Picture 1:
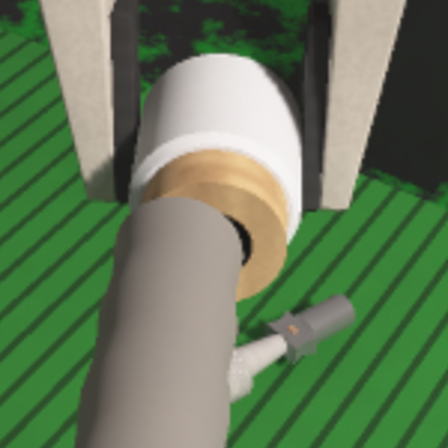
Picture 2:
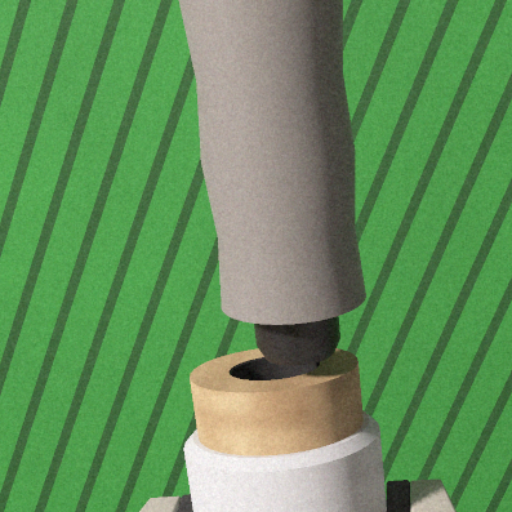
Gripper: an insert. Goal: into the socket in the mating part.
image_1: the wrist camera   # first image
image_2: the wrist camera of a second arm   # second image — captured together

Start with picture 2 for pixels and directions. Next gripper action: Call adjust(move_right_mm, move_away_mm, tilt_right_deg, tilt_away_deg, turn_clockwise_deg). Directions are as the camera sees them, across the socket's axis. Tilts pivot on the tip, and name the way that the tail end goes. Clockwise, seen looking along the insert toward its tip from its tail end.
adjust(-2.5, 4.0, 0, 6, 0)
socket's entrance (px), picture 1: (212, 245)
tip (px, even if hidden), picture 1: (182, 228)
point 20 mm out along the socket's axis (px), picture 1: (202, 374)
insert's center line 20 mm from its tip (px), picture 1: (165, 341)
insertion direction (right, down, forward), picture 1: [0.02, -0.71, 0.70]
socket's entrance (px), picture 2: (274, 367)
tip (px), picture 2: (299, 352)
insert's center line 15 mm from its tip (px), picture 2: (282, 186)
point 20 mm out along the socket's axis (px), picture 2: (248, 148)
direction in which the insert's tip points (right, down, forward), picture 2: [0.04, 0.89, 0.45]
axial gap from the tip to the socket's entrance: 2.2 mm
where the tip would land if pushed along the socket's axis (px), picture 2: (302, 376)
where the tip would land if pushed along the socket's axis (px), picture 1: (183, 215)
